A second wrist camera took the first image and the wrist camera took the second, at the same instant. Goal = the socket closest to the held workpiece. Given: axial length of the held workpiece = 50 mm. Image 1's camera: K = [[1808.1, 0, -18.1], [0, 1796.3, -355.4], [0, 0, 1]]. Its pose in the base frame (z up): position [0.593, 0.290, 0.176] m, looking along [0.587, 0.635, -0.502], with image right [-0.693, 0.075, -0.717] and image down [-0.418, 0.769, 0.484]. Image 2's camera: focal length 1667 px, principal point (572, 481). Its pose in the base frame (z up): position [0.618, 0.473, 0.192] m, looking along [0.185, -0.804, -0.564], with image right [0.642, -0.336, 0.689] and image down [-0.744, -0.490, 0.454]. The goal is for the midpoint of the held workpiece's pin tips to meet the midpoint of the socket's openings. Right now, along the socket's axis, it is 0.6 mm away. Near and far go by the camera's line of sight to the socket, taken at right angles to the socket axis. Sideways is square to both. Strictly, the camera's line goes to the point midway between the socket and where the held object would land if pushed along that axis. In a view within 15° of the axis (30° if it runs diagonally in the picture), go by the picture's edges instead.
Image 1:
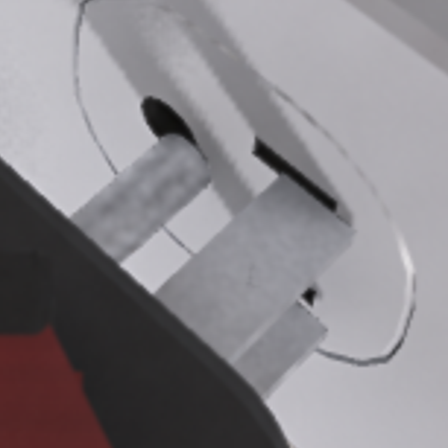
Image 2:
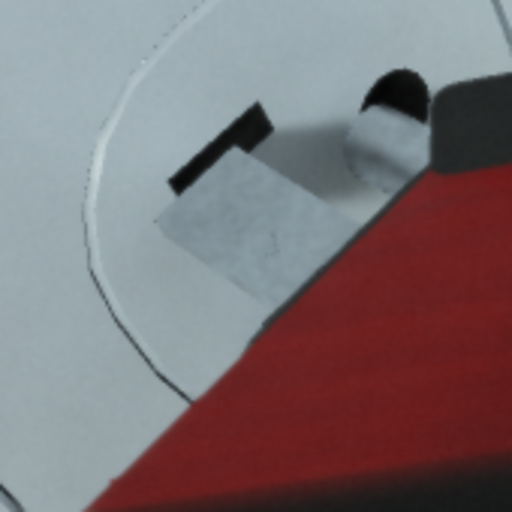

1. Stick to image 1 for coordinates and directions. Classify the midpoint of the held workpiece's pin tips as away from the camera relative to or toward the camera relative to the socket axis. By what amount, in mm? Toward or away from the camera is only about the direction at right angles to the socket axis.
toward, 0.5 mm

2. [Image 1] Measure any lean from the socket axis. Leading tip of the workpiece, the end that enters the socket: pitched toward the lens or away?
Away

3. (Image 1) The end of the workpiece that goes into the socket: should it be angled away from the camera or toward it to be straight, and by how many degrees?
Toward the camera, 3°

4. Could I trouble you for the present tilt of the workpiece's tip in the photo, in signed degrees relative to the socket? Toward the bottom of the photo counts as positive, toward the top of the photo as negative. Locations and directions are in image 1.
+2°

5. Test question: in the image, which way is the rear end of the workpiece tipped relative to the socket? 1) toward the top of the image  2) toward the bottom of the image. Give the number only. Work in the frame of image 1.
1

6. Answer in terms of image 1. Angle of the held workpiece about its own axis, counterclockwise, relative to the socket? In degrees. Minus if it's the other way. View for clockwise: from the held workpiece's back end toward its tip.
1

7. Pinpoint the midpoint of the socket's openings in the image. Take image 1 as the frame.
(229, 178)

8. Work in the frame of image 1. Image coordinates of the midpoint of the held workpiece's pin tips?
(251, 208)

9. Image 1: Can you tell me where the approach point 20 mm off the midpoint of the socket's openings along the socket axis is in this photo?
(37, 364)

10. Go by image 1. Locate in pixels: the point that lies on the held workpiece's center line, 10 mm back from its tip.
(158, 294)

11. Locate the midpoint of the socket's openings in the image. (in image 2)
(328, 174)

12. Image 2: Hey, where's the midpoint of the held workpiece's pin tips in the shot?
(301, 201)

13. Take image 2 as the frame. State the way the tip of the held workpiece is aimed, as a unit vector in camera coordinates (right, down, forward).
[-0.71, -0.48, 0.51]

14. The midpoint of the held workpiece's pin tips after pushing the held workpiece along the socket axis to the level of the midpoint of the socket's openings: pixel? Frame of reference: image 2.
(295, 198)

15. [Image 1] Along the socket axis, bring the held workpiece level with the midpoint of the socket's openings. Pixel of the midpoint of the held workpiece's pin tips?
(256, 203)
